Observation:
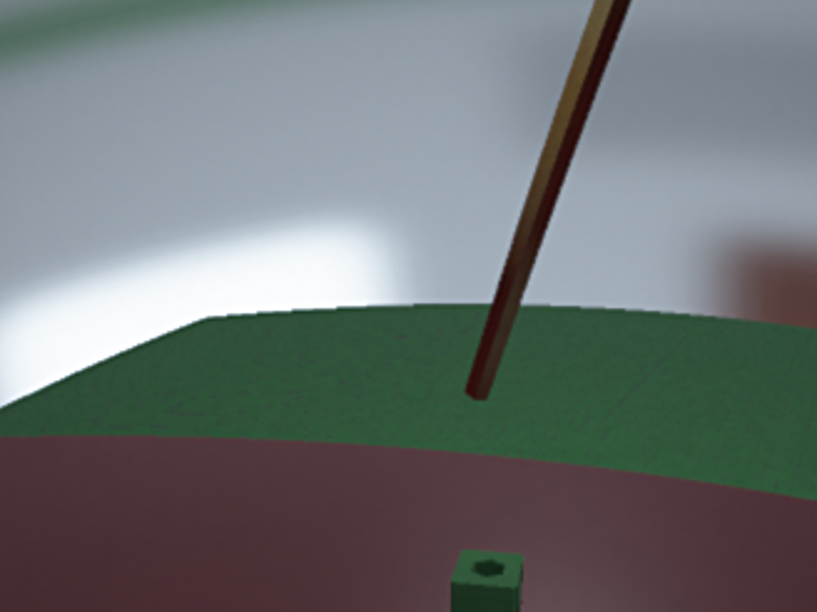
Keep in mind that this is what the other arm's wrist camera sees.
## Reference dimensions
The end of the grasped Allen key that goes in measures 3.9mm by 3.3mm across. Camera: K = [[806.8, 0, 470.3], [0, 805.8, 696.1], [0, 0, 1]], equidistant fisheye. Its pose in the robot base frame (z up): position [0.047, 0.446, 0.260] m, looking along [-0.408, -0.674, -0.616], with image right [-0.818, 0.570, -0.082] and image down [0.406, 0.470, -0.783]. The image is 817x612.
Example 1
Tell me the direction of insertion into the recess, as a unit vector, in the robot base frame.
[0.08, -0.05, -1.00]
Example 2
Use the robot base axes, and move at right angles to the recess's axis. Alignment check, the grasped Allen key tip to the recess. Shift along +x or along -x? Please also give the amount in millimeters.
+x, 10 mm
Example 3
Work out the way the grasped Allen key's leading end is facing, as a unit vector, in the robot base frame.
[0.04, -0.48, -0.87]
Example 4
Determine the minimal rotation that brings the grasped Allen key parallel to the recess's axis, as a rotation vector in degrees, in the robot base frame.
[26, -2, 2]
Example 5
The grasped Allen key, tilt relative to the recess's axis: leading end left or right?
Left
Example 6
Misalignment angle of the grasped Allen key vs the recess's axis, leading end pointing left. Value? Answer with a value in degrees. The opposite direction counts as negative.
13.3
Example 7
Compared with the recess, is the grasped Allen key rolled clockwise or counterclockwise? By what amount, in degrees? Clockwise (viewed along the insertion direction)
Hard to tell from this view: probably between 31.0° clockwise and 7.0° counterclockwise. I'd look again from closer, or from another side.
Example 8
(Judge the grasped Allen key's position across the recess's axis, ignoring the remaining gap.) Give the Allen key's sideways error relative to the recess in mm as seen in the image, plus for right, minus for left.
-2 mm
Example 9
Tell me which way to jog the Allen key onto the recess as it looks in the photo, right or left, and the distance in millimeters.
Right, 2 millimeters
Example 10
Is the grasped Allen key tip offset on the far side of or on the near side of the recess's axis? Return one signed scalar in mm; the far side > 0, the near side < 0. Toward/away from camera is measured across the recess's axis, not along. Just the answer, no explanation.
19
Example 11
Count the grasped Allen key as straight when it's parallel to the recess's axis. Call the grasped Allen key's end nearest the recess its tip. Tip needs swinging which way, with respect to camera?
Toward the camera.
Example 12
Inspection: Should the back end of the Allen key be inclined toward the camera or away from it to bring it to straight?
The back end should be inclined 22.4° away from the camera.
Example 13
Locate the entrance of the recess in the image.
(488, 567)
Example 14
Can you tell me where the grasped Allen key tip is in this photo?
(476, 393)
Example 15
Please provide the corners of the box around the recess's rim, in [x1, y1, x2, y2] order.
[472, 559, 504, 576]
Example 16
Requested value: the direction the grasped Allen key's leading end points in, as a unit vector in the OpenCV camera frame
[-0.23, 0.47, 0.85]
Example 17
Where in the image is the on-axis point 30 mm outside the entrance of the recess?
(494, 328)
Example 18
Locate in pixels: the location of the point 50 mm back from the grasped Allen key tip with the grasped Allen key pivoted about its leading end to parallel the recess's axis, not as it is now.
(482, 24)
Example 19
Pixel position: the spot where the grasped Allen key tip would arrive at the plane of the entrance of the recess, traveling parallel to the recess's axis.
(474, 503)
